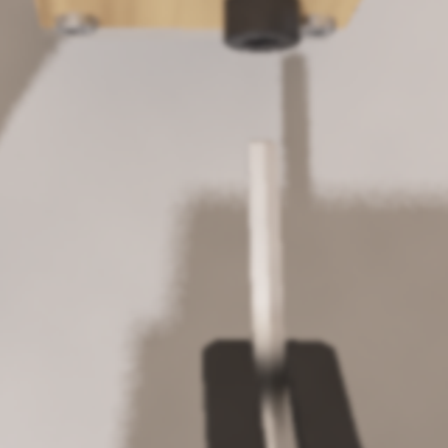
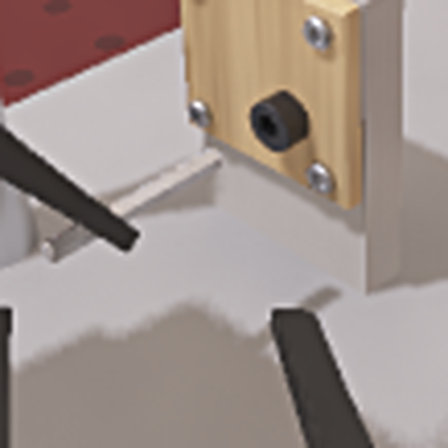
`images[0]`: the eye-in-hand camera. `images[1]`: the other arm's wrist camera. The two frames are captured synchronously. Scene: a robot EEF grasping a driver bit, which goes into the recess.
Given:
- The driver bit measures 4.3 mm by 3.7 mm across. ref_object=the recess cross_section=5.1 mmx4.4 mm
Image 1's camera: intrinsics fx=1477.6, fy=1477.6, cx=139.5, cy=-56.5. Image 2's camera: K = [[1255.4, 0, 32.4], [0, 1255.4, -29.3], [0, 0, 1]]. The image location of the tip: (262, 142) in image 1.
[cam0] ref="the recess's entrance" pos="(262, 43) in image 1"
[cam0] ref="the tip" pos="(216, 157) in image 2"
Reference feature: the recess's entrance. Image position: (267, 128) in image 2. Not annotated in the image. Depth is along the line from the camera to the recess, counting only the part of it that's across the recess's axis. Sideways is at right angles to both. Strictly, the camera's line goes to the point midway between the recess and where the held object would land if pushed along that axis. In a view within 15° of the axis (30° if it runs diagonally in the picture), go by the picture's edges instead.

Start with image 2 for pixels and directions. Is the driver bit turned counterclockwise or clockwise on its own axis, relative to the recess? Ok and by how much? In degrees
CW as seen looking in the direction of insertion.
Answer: Hard to tell from this view: somewhere between 19 degrees clockwise and 14 degrees counterclockwise. I'd look again from closer, or from another side.

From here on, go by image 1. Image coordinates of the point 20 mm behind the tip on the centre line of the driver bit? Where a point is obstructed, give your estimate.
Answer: (267, 298)

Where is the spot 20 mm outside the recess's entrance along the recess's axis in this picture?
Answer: (266, 192)

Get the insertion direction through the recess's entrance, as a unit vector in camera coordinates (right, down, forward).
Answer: [0.00, -0.95, 0.32]

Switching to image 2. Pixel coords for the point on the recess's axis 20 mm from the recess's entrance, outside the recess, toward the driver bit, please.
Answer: (191, 172)

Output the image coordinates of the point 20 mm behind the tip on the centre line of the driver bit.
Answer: (135, 203)

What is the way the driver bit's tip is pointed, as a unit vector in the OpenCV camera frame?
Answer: [0.80, -0.34, 0.50]

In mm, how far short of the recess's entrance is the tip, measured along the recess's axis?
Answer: 13.4 mm

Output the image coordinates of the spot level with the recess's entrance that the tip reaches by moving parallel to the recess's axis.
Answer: (266, 128)

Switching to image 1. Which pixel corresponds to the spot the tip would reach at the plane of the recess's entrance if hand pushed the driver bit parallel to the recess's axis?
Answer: (260, 44)
